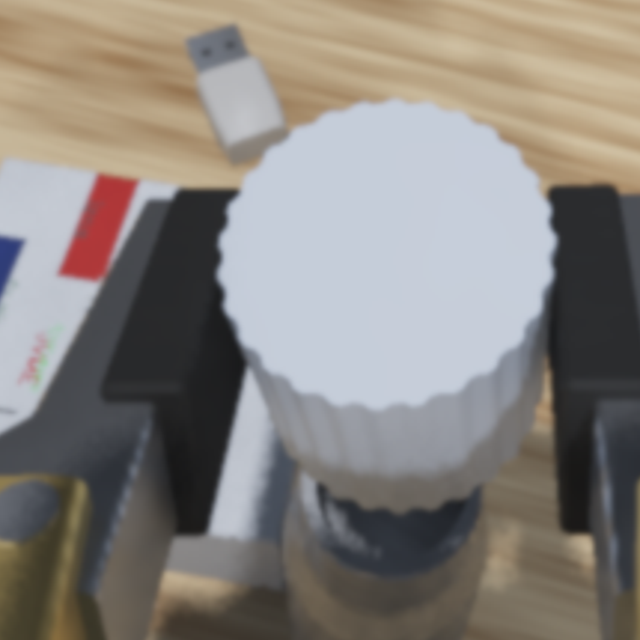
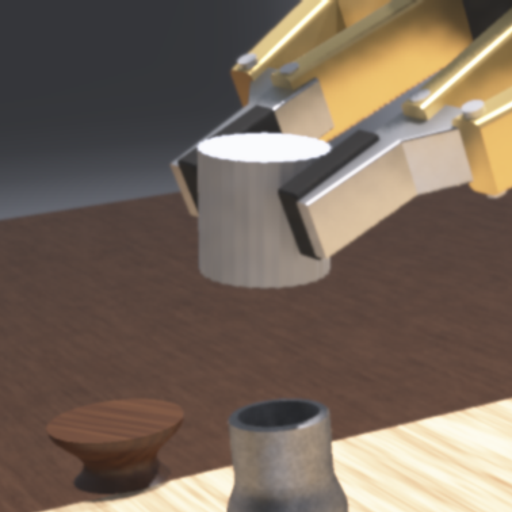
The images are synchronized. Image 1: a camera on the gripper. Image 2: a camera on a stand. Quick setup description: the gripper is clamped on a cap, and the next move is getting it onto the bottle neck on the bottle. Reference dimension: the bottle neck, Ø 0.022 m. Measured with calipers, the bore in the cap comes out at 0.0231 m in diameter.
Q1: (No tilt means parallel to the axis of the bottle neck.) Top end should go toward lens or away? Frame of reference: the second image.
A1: away
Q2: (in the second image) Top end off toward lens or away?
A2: toward
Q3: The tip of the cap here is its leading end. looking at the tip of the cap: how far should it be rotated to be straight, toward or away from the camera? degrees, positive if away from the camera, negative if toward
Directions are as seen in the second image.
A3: -4°
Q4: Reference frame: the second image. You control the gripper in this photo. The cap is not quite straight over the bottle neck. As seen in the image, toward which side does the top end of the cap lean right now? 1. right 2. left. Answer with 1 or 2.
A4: 1
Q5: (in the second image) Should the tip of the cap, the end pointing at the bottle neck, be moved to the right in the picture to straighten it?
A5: Yes
